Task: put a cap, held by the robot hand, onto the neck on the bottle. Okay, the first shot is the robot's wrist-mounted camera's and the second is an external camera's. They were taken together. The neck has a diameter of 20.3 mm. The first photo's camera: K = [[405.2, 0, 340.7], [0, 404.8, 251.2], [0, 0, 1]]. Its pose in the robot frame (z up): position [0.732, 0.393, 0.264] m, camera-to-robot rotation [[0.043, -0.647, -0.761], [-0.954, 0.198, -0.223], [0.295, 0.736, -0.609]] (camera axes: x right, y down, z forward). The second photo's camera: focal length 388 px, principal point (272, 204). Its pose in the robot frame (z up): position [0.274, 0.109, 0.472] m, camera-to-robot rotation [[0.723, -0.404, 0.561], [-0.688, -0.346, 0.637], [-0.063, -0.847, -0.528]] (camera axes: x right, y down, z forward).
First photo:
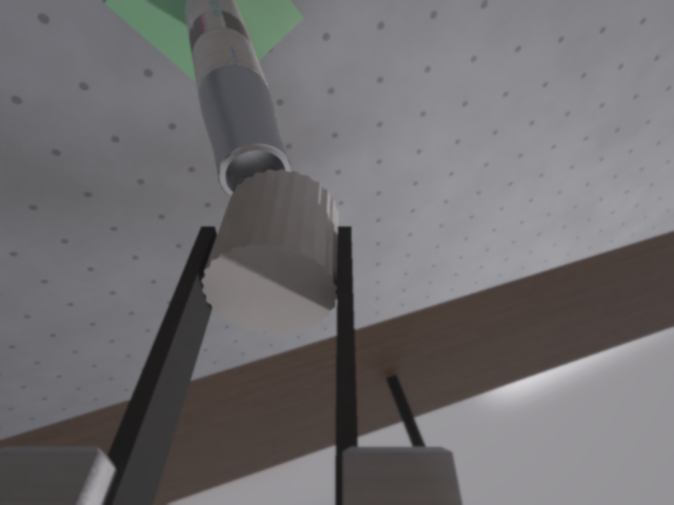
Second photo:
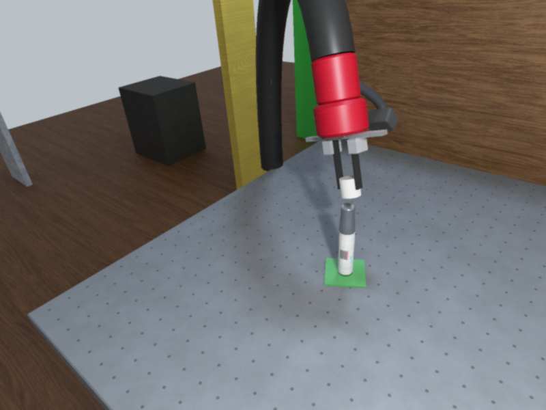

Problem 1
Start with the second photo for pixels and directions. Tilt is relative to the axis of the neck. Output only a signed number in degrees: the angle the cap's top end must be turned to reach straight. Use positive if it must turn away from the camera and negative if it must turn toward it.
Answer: -16
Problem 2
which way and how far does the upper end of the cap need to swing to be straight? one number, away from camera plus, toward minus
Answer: -16°
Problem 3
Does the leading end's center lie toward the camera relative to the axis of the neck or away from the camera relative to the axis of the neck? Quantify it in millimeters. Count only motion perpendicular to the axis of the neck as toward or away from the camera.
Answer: Toward, 1.9 mm
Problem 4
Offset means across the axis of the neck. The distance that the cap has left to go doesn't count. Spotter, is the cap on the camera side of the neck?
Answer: Yes
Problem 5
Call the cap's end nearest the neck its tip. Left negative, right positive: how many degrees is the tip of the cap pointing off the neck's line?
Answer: 10°
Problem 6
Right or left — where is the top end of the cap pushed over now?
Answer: It is pushed over to the left.
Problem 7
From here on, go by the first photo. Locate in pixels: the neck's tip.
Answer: (256, 175)
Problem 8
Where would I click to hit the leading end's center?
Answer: (283, 216)
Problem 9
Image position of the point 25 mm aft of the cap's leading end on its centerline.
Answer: (271, 291)
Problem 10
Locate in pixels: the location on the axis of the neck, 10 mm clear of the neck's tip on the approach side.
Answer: (262, 199)
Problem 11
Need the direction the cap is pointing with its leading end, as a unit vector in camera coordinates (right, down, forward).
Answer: [0.00, -0.67, 0.74]
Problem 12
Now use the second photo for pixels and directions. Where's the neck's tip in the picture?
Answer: (348, 206)
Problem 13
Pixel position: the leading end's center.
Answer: (351, 195)
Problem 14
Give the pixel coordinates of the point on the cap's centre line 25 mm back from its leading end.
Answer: (348, 178)
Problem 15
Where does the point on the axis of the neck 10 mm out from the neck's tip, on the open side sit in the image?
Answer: (348, 200)
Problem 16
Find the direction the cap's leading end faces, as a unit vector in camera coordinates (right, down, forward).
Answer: [0.17, 0.96, 0.24]
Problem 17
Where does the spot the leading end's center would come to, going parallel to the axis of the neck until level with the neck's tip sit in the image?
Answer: (350, 207)
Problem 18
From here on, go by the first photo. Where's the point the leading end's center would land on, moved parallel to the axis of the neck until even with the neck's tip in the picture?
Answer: (270, 172)
